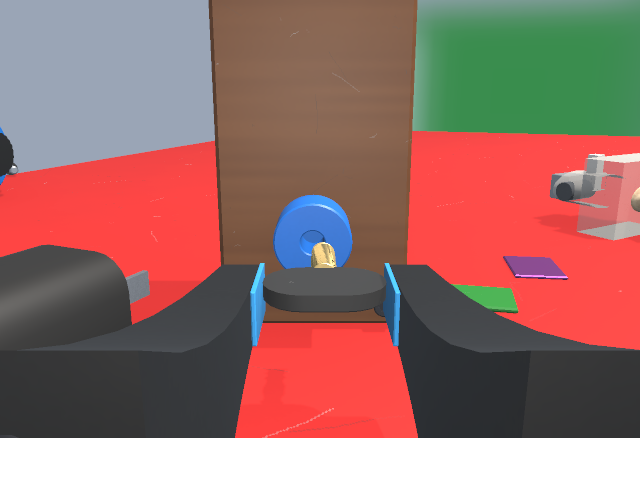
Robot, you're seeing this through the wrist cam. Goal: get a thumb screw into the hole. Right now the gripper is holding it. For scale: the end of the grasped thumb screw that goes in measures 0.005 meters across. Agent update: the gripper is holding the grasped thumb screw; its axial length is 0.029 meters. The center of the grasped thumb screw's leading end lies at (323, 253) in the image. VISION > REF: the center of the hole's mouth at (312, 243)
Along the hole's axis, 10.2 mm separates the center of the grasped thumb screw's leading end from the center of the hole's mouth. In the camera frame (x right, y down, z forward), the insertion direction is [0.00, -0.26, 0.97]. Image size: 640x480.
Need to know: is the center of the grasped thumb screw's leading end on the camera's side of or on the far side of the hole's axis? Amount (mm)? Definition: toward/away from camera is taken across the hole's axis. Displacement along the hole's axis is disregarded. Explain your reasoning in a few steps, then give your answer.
Tip at (323, 253), hole at (312, 243)
Gap along the axis ≈ 10.2 mm
Pushed straight in, it lands at (322, 240)
Its miss has a component of 2.5 px towards the camera
Scale that way ≈ 4.26 px/mm
Offset = 2.5 / 4.26 = 0.6 mm
Answer: camera's side, 0.6 mm
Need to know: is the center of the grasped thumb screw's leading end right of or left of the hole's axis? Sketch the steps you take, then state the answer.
Tip at (323, 253), hole at (312, 243)
Gap along the axis ≈ 10.2 mm
Pushed straight in, it lands at (322, 240)
Its miss has a component of 10.0 px right
Scale that way ≈ 4.41 px/mm
Offset = 10.0 / 4.41 = 2.3 mm
Answer: right
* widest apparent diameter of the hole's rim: 24 px
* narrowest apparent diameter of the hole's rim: 23 px
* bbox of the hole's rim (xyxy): [300, 231, 324, 254]
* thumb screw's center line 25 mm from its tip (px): (324, 295)
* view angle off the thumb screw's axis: 16°
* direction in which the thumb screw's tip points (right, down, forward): [-0.01, -0.26, 0.97]
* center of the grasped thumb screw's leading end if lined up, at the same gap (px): (312, 255)
